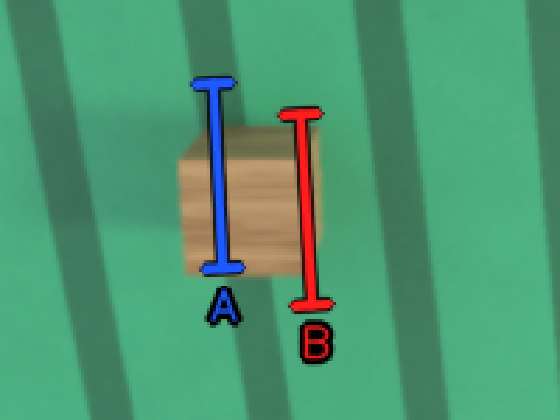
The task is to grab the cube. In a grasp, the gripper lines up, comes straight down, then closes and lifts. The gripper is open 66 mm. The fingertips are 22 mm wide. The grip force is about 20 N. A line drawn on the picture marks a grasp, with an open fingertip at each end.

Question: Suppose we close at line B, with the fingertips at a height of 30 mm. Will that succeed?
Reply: Yes.
